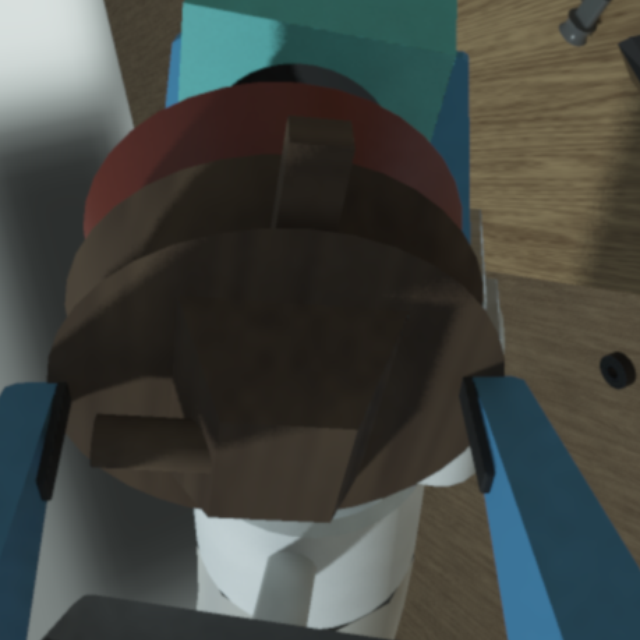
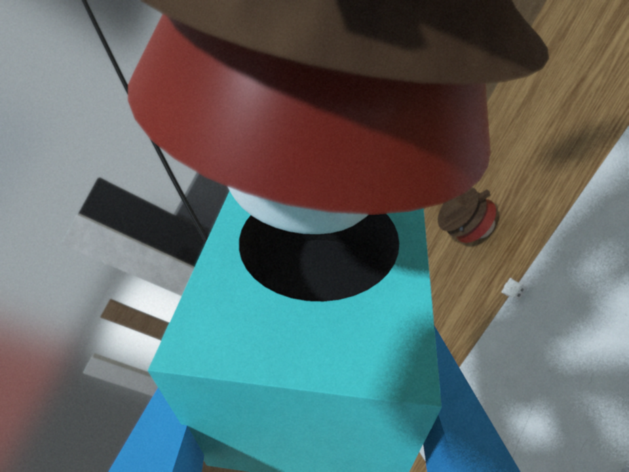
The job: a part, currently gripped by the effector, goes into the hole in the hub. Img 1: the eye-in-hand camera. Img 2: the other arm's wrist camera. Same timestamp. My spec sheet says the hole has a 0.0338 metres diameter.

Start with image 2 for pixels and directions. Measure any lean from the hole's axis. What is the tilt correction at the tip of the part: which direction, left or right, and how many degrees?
Right, 11°
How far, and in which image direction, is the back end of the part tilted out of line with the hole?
11° to the right
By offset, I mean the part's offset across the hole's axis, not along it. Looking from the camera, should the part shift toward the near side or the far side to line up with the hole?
Near side
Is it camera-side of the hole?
No.
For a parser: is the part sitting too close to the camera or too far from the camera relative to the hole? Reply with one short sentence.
It is too far from the camera.
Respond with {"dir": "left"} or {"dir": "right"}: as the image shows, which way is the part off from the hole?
{"dir": "left"}
